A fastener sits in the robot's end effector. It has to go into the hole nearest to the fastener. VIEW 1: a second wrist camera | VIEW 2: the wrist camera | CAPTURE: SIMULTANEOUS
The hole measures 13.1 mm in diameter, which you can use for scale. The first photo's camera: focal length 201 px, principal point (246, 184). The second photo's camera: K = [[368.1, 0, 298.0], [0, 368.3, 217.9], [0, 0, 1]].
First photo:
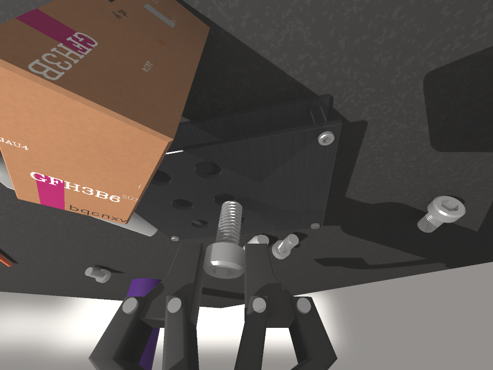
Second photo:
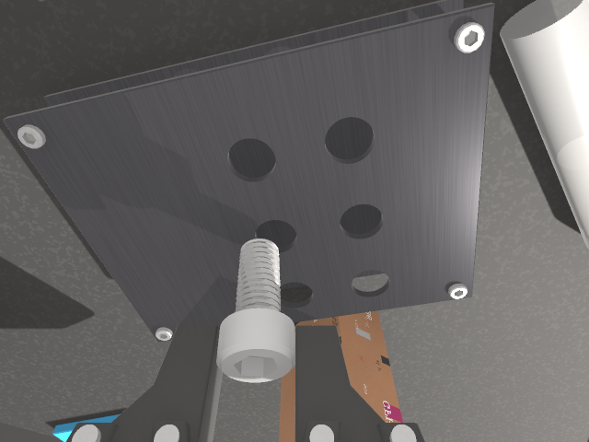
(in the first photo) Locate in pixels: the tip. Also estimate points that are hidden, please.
(232, 206)

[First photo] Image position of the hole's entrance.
(224, 199)

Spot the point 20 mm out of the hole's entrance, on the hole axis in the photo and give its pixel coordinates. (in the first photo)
(222, 231)

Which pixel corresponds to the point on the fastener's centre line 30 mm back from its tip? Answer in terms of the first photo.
(225, 258)

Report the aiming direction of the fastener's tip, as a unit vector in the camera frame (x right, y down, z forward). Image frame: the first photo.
[0.06, -0.72, 0.69]

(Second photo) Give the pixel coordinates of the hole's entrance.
(276, 237)

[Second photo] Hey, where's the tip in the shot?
(259, 251)

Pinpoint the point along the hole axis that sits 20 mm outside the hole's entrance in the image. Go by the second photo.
(272, 282)

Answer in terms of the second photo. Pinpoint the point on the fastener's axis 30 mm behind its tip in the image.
(257, 341)

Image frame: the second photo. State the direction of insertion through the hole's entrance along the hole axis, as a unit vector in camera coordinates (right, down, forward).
[0.00, -0.58, 0.82]

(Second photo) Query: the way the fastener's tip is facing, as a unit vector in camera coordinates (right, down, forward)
[-0.06, -0.67, 0.74]

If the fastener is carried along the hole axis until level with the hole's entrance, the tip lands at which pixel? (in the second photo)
(261, 240)

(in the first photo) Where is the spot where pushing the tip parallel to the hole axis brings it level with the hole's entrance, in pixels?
(232, 198)

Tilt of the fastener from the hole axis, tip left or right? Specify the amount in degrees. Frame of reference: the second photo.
Left, 4°

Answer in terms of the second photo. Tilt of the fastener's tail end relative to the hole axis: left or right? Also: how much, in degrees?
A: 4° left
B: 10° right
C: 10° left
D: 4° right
D

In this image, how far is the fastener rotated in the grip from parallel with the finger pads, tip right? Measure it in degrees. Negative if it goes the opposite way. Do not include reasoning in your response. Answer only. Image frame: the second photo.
-3

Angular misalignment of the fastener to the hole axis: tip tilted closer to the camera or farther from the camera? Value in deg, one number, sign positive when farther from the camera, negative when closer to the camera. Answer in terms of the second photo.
-6

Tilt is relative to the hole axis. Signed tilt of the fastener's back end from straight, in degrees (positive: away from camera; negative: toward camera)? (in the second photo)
+6°

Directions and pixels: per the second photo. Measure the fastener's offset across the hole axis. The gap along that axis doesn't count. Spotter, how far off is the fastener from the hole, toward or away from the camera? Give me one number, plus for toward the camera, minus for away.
-1.8 mm

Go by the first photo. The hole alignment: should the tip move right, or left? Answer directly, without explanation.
Left

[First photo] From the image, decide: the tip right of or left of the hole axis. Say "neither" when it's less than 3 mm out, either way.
Right
